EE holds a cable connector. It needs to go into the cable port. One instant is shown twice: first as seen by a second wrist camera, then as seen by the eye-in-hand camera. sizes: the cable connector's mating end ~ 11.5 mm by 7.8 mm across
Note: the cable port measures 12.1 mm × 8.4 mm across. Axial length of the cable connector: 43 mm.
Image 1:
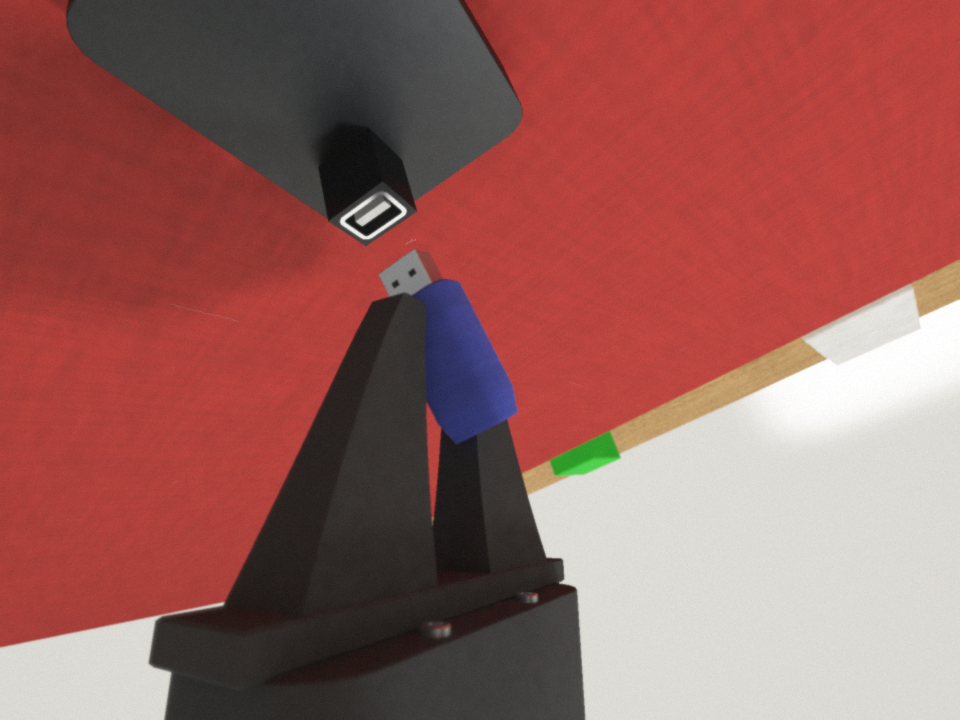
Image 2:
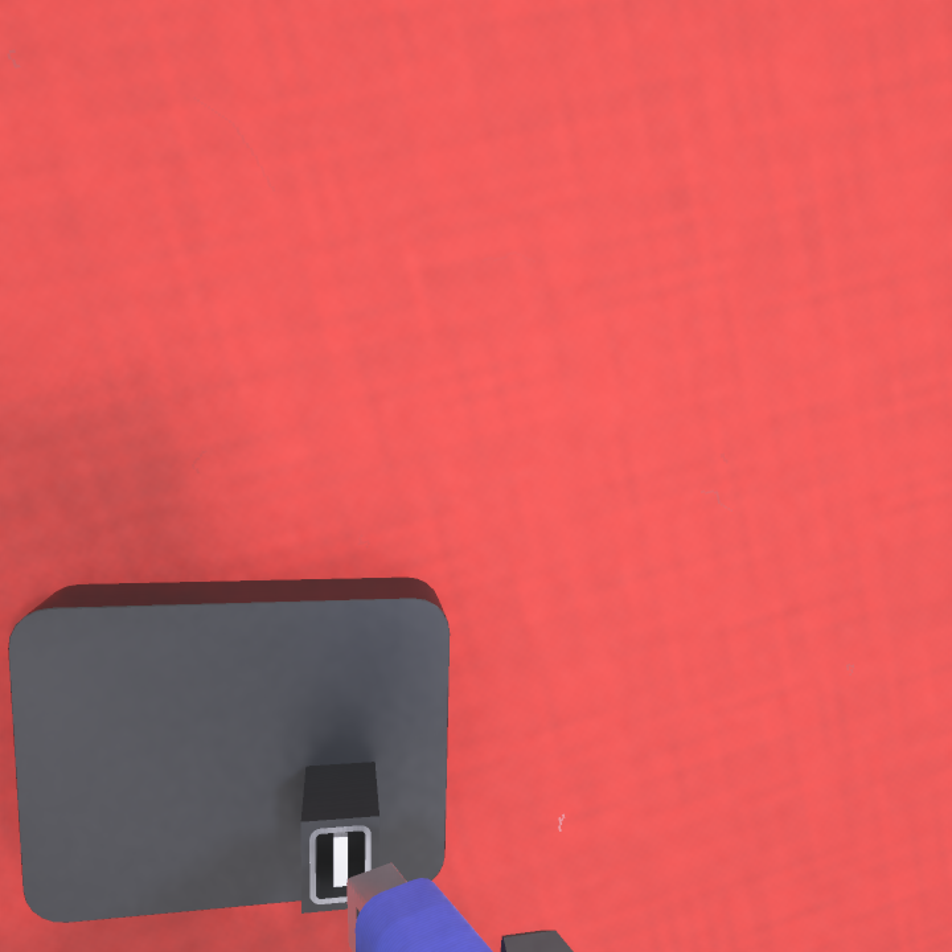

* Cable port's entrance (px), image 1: [373, 216]
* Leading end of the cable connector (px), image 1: [404, 262]
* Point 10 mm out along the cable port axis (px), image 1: [381, 248]
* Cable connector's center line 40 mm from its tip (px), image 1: [480, 414]
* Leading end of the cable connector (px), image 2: [370, 903]
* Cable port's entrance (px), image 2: [340, 864]
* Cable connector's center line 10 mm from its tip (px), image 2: [398, 943]
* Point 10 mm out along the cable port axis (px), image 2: [340, 905]
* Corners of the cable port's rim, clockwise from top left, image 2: [315, 834], [365, 830], [365, 894], [315, 899]
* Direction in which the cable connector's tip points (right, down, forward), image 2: [-0.52, -0.10, 0.85]
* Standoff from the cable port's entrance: 13.4 mm
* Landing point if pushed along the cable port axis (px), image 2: [367, 850]
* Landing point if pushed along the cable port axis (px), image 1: [393, 220]
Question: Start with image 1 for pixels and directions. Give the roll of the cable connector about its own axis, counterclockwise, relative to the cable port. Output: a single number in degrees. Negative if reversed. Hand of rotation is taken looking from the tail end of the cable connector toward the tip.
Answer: +2
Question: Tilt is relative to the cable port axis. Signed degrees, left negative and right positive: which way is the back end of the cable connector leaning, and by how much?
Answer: +12°
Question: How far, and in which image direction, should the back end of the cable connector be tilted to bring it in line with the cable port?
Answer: 12° to the left
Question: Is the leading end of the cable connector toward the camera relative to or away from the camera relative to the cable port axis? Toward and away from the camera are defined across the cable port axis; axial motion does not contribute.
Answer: Away
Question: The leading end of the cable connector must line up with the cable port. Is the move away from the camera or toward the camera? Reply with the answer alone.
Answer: Toward
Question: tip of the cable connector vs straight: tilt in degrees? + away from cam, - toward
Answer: -18°
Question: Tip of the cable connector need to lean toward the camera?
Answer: No
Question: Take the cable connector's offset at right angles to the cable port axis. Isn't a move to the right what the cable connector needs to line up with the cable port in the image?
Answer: No
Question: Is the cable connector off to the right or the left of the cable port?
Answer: It's off to the right.
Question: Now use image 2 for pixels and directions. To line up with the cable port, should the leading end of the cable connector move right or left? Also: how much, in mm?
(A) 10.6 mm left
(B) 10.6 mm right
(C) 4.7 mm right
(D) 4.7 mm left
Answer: D
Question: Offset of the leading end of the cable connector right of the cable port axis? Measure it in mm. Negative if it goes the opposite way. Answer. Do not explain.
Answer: +4.7
